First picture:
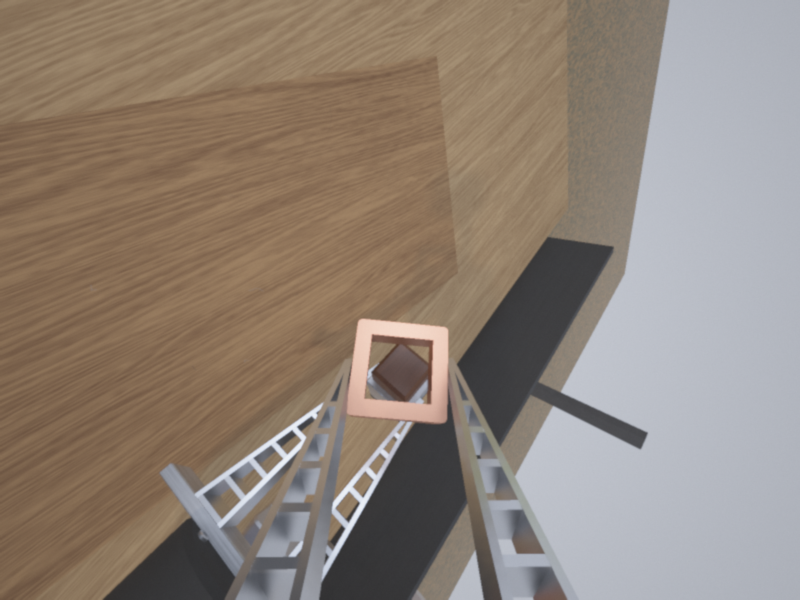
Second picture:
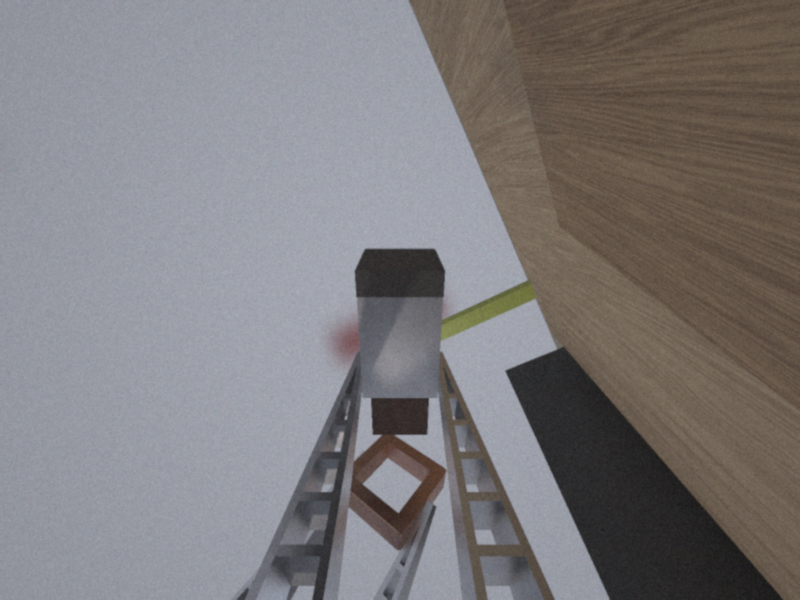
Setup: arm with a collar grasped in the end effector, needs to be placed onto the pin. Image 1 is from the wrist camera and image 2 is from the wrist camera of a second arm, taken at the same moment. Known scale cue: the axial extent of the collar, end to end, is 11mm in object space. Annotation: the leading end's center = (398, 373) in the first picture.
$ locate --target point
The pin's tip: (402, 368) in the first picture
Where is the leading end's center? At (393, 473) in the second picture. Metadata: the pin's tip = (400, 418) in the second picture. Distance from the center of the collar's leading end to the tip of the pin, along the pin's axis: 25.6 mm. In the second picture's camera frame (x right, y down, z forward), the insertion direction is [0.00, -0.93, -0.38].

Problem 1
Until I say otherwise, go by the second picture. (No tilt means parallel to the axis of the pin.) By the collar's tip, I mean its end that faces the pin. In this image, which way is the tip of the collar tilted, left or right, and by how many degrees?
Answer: Right, 4 degrees
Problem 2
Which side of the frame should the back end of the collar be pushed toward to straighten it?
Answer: Right
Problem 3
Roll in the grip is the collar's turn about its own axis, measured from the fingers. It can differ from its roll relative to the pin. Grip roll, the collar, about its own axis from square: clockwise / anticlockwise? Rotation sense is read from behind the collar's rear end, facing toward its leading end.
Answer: clockwise
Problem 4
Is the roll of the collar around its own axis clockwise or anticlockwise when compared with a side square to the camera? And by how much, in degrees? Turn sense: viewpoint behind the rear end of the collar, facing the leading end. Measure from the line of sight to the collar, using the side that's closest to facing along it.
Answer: anticlockwise, 34°
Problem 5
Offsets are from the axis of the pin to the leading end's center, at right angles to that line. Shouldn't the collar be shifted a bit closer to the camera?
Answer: No
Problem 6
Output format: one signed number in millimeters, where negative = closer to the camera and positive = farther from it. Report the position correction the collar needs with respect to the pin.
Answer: 8.0
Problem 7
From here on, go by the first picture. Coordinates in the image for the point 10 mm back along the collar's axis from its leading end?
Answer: (400, 368)
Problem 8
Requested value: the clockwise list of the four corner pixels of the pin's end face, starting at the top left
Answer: (400, 343), (429, 367), (404, 396), (376, 370)
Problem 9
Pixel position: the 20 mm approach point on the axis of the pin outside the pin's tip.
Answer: (404, 358)
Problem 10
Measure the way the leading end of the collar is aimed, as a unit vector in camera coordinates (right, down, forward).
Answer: [-0.08, 0.41, 0.91]
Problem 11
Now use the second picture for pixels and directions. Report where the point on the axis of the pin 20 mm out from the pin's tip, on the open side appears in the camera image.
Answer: (400, 450)
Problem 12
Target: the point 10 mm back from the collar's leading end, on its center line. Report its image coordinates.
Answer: (391, 488)
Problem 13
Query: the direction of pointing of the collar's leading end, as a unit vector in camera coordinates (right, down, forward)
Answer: [0.07, -0.92, -0.39]
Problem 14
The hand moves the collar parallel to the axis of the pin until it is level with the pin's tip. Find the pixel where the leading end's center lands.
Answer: (392, 431)
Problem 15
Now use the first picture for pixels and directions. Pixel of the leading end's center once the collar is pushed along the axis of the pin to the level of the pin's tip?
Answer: (397, 385)
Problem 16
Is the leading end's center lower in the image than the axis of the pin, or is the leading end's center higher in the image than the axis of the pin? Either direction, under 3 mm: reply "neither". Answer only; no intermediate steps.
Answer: lower
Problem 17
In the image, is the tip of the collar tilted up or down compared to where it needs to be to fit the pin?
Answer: up
